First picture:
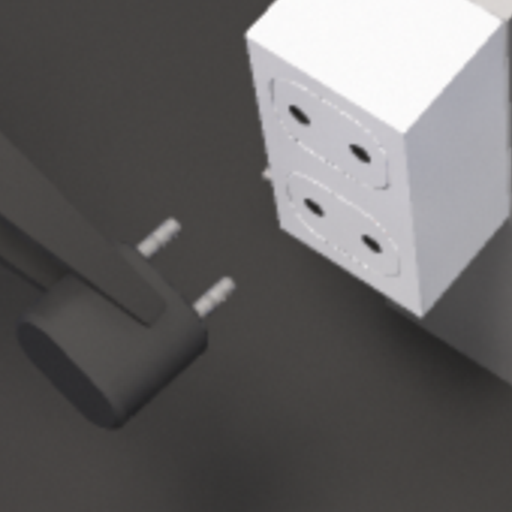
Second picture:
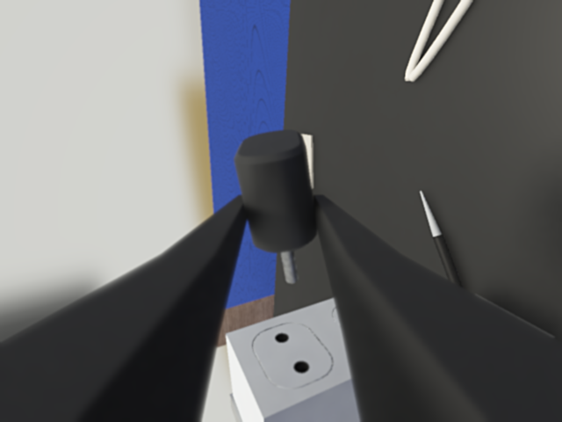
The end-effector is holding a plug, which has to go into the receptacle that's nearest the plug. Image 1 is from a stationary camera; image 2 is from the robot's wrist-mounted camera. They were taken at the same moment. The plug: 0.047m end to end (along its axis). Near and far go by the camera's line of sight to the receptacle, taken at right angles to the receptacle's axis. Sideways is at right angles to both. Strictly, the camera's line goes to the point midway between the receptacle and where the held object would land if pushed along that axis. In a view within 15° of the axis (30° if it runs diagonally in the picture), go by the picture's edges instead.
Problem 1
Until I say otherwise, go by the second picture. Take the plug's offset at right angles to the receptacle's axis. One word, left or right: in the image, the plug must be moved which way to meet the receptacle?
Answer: left

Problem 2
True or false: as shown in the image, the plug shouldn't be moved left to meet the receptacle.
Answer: False

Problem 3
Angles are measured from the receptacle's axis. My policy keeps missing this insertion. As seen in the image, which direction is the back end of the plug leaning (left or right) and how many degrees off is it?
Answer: Left, 7 degrees

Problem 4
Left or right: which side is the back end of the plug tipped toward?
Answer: Left

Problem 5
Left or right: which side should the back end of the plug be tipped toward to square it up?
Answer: Right

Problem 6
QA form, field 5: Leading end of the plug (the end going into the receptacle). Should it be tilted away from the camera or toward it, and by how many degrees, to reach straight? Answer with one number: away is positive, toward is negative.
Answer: -6°

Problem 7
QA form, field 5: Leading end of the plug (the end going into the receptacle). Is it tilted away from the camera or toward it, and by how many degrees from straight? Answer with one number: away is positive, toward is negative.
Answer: 6°

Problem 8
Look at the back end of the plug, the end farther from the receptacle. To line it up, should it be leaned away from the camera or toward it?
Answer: Away

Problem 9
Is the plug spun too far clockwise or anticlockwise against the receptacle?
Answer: clockwise

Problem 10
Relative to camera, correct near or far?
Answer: Far

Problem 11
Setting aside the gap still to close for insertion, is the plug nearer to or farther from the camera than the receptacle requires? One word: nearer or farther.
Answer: nearer

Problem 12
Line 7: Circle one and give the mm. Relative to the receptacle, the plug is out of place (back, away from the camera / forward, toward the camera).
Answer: Forward, toward the camera, 3.4 mm
